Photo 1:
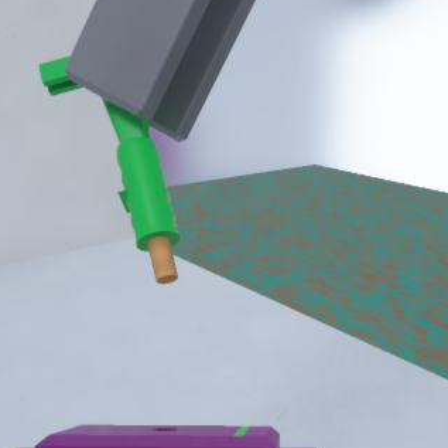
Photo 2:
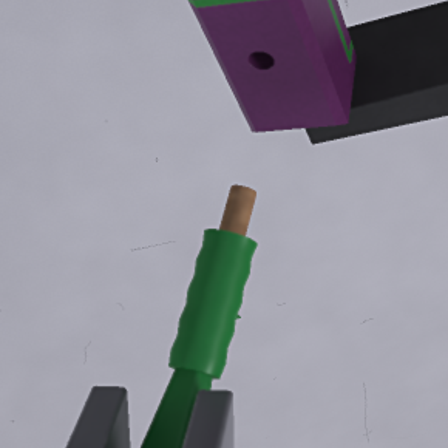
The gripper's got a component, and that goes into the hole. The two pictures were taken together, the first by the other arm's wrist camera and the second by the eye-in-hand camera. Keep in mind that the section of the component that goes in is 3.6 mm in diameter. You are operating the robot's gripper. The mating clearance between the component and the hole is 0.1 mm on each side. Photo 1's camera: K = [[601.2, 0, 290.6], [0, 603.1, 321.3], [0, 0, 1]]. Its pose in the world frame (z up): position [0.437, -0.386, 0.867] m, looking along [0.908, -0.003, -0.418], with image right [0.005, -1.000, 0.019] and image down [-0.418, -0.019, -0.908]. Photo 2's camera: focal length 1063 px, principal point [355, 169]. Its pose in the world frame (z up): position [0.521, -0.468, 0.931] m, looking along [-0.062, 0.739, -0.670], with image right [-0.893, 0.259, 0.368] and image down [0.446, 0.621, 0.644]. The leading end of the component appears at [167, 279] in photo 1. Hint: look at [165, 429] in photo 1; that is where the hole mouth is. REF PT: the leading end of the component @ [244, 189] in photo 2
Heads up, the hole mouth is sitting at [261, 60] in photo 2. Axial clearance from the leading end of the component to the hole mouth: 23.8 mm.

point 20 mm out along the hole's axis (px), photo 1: [167, 304]
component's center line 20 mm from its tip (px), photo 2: [203, 336]
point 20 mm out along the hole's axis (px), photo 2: [239, 168]
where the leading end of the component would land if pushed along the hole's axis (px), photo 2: [269, 59]
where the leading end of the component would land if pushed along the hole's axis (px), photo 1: [164, 430]
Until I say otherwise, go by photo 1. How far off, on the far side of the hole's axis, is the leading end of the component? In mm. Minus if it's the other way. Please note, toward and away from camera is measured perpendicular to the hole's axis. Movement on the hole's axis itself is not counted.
-1.3
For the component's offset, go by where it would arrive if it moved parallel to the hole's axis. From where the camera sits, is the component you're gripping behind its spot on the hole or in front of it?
In front
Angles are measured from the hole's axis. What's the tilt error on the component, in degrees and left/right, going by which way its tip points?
13° right
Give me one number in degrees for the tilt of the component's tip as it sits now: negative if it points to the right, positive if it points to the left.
-13°
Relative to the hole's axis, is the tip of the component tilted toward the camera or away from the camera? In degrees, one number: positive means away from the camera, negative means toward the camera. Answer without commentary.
-16
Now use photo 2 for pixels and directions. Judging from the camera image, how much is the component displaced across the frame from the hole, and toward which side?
1.1 mm toward the right
